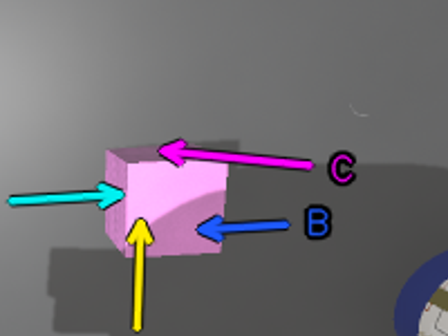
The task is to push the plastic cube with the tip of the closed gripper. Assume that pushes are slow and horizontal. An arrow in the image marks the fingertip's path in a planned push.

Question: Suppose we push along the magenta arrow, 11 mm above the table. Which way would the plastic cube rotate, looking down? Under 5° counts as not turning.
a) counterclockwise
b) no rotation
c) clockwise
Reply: a
